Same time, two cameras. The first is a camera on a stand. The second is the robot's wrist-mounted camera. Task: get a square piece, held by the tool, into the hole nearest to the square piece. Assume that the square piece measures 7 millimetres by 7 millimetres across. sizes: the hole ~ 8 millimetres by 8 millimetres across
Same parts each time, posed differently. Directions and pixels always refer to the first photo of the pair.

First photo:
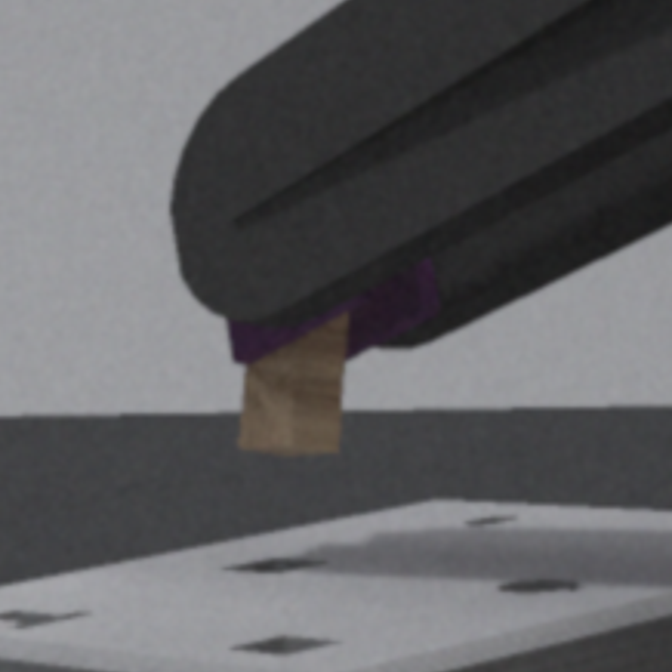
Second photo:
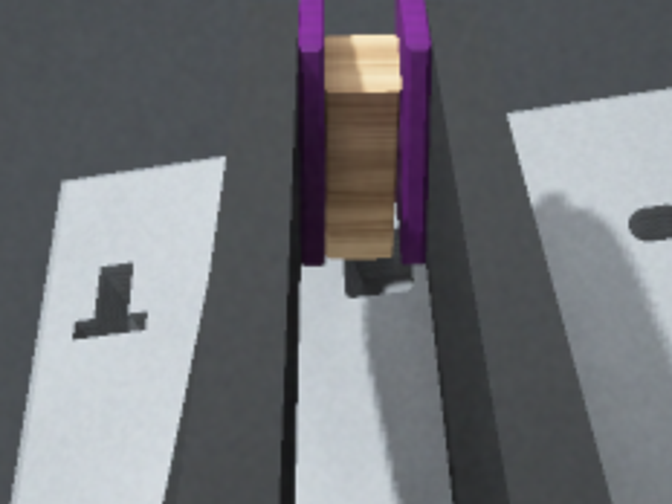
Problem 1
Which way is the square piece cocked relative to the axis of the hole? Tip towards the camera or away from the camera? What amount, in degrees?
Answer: Towards, 12 deg
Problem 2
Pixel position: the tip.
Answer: (288,450)

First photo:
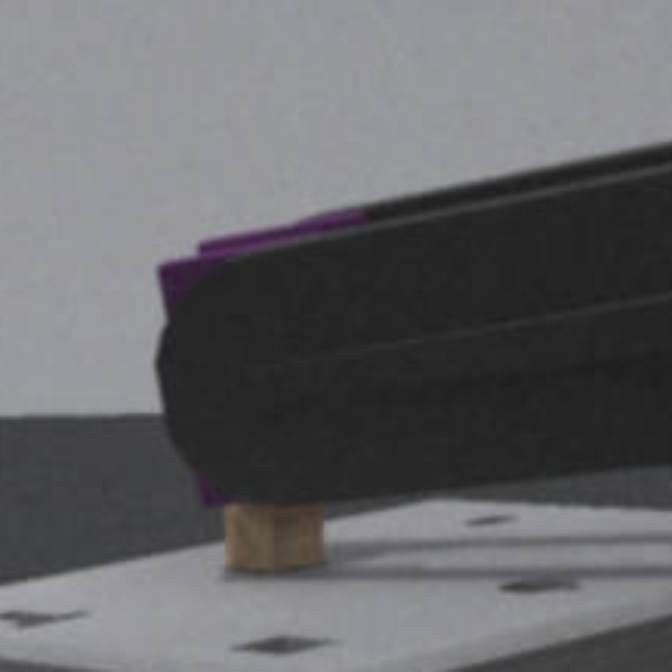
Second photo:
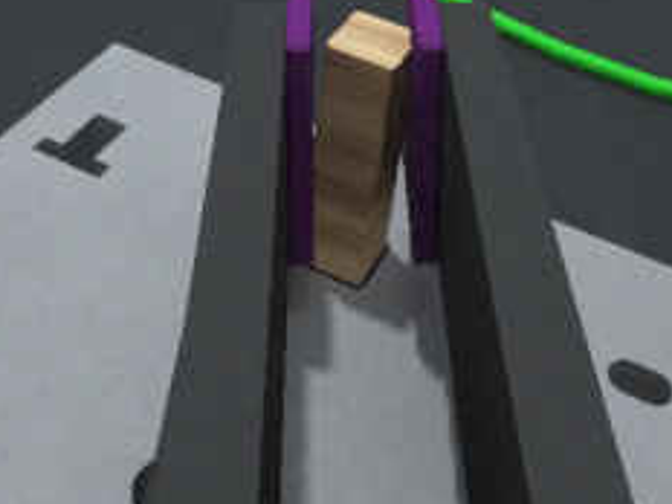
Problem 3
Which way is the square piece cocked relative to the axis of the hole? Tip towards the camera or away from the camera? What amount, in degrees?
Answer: 0 deg
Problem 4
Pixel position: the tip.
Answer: (275,564)

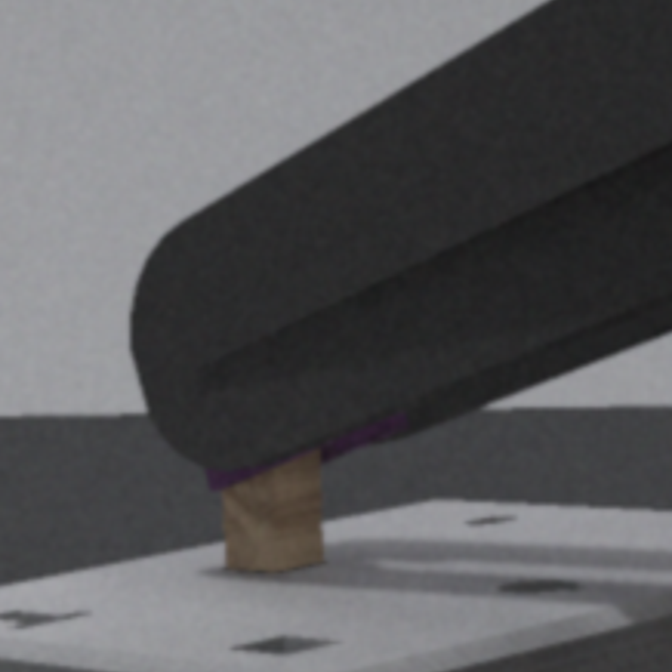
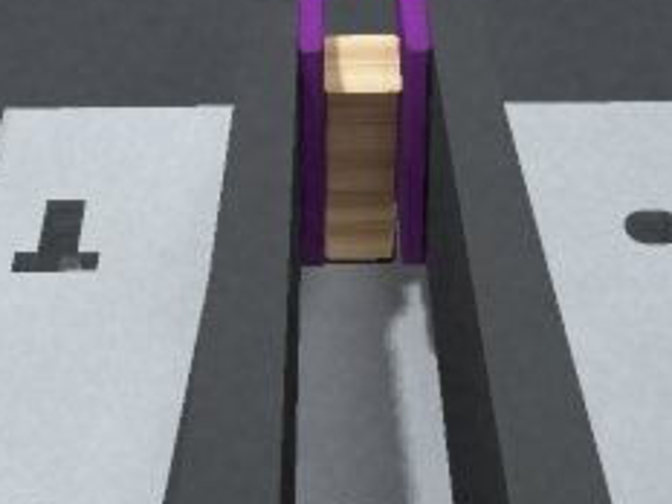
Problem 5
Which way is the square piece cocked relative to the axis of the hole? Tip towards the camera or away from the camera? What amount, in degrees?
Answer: 0 deg
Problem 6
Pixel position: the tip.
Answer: (274,564)

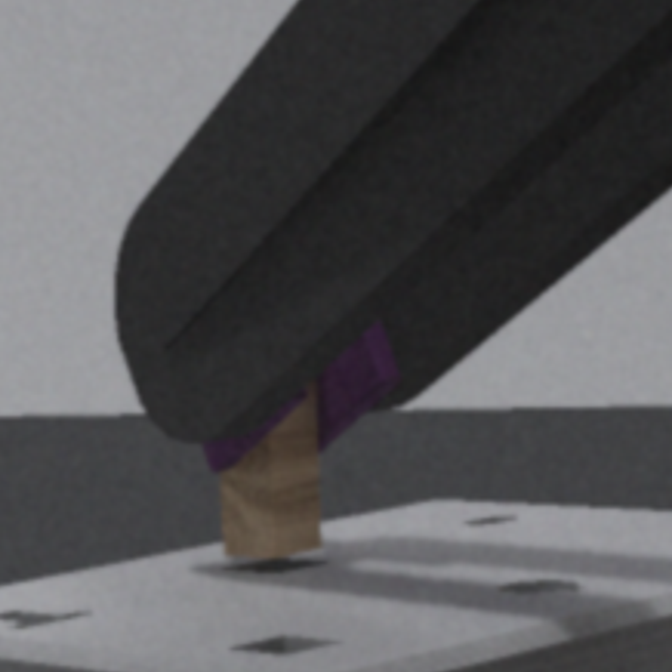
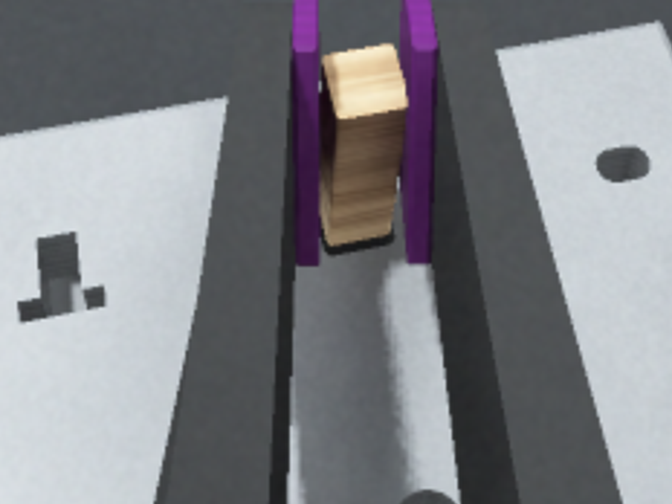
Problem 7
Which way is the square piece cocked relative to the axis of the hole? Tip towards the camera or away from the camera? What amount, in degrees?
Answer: 0 deg
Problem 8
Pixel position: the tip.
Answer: (272,551)

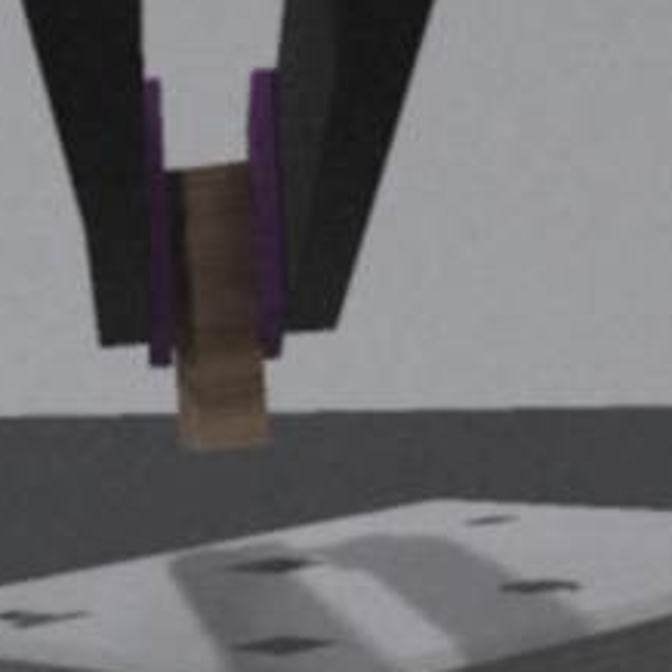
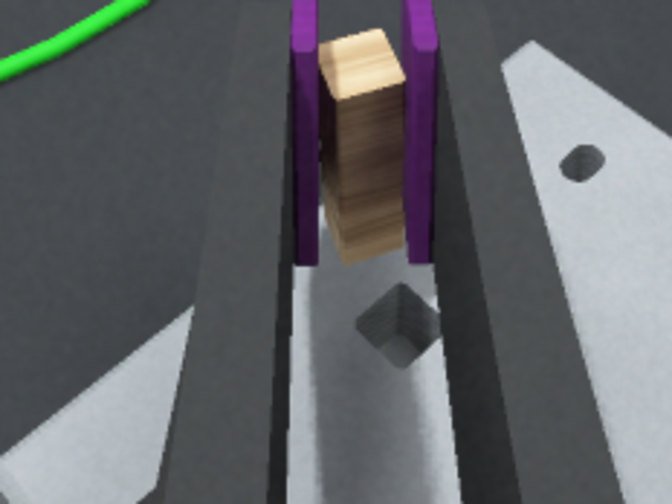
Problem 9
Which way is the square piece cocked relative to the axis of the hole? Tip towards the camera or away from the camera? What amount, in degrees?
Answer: 0 deg
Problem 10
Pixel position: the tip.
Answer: (225,445)
